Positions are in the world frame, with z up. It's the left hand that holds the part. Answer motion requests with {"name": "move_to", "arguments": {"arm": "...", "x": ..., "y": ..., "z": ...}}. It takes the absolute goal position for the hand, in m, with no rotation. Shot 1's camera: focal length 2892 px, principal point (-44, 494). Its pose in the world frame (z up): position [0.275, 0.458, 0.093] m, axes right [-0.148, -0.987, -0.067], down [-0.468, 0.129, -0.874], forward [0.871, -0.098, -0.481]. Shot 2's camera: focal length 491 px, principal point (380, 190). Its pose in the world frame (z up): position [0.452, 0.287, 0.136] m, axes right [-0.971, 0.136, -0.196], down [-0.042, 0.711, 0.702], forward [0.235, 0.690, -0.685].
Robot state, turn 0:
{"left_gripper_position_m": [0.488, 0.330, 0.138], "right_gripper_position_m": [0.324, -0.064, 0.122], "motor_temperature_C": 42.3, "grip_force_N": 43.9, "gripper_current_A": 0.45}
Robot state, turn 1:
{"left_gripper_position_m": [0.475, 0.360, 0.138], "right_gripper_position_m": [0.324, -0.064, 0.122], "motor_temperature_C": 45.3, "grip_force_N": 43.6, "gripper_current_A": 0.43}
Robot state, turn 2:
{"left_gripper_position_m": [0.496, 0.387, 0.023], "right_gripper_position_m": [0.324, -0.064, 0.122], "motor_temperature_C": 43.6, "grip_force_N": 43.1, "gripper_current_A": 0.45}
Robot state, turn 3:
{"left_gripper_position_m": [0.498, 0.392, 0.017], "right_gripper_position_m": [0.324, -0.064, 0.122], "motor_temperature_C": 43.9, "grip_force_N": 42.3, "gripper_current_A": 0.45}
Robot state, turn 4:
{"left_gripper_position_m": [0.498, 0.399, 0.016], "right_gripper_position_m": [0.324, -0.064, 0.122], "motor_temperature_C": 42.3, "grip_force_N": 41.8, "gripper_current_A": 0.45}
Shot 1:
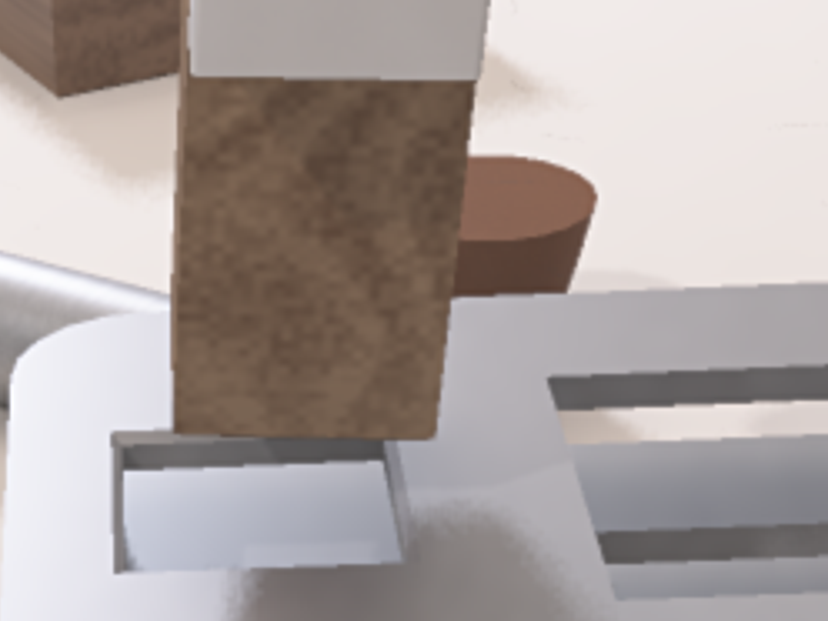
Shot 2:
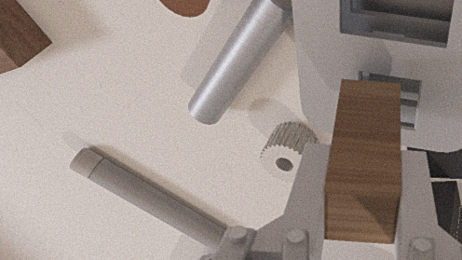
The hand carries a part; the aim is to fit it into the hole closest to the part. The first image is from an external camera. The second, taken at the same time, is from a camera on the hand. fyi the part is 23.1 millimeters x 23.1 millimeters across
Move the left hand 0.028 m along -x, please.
{"name": "move_to", "arguments": {"arm": "left", "x": 0.470, "y": 0.399, "z": 0.016}}
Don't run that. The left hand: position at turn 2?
[0.496, 0.387, 0.023]
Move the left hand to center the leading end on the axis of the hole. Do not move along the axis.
{"name": "move_to", "arguments": {"arm": "left", "x": 0.492, "y": 0.404, "z": 0.016}}
